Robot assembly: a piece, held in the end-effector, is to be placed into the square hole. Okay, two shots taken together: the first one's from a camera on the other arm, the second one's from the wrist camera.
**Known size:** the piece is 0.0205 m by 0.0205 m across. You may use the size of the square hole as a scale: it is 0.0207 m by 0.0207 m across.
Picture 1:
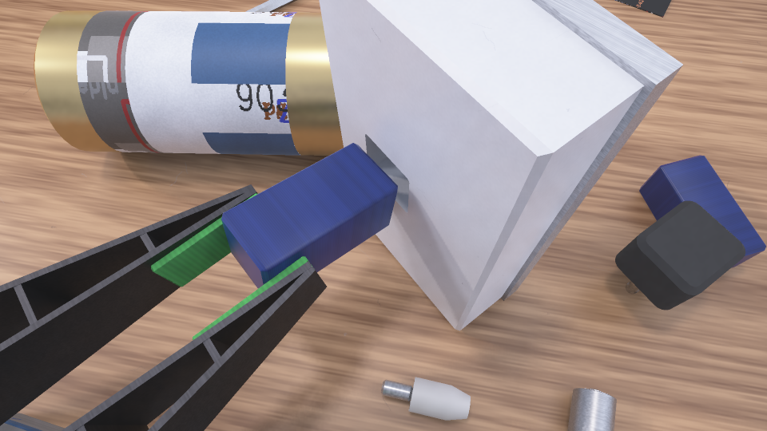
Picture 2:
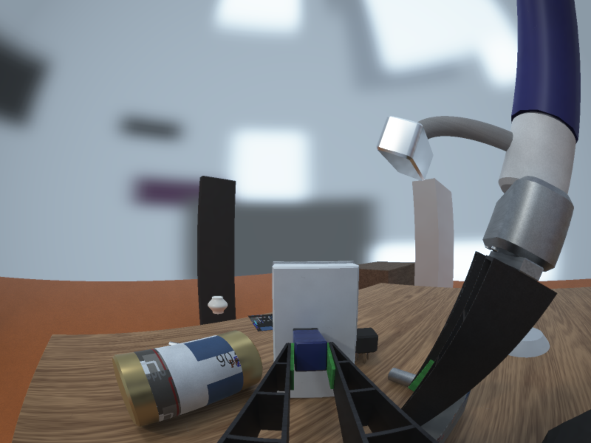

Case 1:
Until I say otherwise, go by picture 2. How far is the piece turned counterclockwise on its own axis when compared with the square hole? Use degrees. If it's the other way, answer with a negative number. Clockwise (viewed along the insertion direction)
0.0

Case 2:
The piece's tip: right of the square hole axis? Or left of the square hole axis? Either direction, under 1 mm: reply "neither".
neither

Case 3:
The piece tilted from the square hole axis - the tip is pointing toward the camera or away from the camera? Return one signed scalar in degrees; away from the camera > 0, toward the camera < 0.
10.0

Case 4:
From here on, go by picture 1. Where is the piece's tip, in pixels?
(374, 183)

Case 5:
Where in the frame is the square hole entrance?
(387, 174)

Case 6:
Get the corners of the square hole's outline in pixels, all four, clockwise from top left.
(364, 132), (409, 180), (407, 214), (368, 169)

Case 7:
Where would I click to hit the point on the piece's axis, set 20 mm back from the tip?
(319, 216)

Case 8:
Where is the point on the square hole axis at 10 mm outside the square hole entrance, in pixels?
(360, 192)

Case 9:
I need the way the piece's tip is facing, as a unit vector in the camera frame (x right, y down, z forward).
[0.76, -0.49, 0.43]

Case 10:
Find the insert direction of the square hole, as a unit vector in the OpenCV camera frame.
[0.79, -0.55, 0.26]

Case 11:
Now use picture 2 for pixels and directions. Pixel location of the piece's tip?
(305, 341)

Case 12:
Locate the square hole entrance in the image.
(305, 339)

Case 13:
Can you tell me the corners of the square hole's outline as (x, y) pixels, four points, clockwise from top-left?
(292, 328), (318, 327), (317, 350), (292, 350)

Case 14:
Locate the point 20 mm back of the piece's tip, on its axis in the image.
(308, 348)

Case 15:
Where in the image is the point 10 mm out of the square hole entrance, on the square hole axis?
(306, 344)

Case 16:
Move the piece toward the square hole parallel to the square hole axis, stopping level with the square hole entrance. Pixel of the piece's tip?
(305, 339)

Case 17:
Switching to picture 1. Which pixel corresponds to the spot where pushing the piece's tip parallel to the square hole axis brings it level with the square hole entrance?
(387, 174)

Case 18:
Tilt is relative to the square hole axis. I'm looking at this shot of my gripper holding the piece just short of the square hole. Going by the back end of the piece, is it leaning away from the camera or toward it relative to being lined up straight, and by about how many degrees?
Toward the camera, 10.2°

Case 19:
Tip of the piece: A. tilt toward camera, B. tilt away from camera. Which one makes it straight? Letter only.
A
